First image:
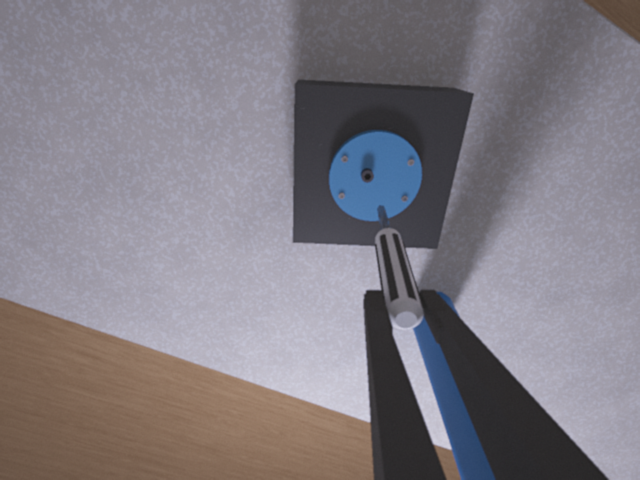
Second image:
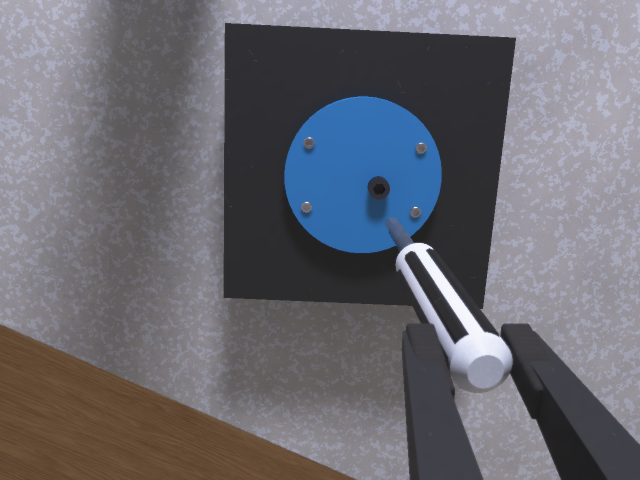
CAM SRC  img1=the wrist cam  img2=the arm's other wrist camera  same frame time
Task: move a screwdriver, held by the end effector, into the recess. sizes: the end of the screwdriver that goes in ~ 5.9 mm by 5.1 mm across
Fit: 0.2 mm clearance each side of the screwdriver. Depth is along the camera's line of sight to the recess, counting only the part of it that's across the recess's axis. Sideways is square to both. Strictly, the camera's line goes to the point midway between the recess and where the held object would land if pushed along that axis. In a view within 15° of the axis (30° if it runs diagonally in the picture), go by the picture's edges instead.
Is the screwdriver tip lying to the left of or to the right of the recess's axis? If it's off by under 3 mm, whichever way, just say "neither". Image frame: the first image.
neither

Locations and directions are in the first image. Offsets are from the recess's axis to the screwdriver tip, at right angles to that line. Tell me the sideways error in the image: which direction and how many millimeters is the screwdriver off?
Right, 1 mm

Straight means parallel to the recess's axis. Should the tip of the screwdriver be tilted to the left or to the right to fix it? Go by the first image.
The tip should be tilted to the left.

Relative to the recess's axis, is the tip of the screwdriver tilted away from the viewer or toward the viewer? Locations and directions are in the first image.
away

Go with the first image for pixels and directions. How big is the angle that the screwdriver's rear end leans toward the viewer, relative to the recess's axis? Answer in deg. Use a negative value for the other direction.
3
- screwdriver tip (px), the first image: (381, 208)
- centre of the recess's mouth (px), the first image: (367, 176)
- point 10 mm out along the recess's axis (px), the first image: (369, 180)
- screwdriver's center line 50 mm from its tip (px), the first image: (388, 241)
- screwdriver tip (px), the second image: (391, 223)
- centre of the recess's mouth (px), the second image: (379, 189)
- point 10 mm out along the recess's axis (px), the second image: (381, 193)
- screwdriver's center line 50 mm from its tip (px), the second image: (418, 265)
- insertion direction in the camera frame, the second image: [-0.01, -0.26, 0.96]
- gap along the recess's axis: 70 mm
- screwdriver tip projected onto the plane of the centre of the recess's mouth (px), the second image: (376, 189)
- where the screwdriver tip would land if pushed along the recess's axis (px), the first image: (369, 176)

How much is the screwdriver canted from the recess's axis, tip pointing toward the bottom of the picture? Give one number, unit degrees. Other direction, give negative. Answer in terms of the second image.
-2
